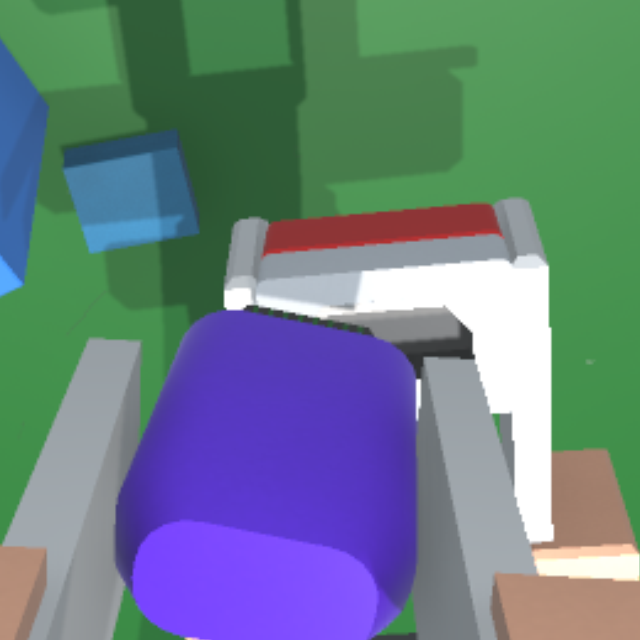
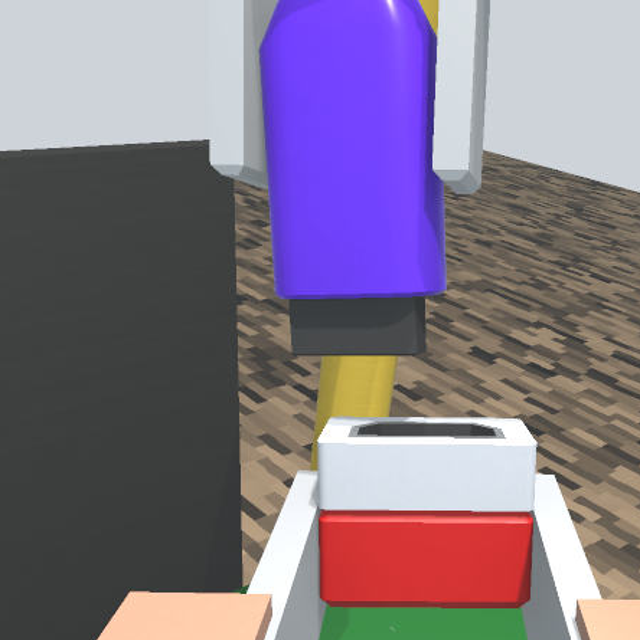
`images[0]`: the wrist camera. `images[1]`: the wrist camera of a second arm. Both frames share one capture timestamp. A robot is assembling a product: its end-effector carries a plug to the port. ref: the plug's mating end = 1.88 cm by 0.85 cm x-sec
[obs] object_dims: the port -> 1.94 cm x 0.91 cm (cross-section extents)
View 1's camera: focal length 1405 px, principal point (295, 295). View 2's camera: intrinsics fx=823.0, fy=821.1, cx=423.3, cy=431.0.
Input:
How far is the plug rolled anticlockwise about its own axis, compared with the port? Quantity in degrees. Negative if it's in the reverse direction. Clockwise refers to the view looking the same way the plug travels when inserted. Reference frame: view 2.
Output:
-16
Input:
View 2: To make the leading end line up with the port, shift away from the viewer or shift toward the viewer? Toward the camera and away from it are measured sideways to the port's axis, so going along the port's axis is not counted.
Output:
Toward
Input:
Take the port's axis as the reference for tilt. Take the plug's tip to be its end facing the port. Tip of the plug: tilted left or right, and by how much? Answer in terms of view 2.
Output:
Right by 3°
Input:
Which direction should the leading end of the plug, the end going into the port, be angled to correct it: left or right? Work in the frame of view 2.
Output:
left
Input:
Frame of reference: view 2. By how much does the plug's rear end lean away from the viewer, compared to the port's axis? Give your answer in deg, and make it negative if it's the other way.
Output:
0
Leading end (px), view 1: (302, 350)
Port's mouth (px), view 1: (389, 346)
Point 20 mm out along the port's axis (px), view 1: (394, 421)
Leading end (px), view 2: (363, 352)
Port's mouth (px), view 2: (426, 429)
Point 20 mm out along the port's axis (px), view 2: (428, 289)
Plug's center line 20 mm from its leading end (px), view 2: (356, 212)
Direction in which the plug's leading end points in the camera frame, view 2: [0.03, 0.98, 0.20]
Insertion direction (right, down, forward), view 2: [-0.01, 0.98, 0.20]
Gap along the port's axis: 10.5 mm
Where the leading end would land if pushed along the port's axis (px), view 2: (363, 422)
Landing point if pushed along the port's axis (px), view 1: (305, 315)
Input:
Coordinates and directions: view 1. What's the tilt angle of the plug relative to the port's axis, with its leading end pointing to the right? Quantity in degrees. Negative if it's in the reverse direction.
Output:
3
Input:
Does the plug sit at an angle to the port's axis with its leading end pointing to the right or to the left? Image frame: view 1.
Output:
Right
